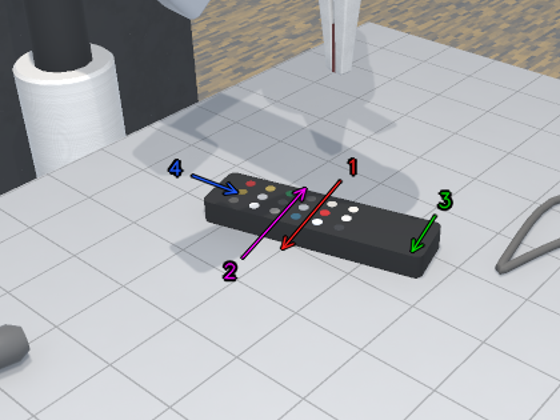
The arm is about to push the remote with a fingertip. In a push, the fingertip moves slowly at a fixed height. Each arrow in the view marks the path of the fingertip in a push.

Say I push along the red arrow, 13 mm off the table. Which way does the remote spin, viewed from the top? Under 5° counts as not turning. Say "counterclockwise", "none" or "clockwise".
counterclockwise
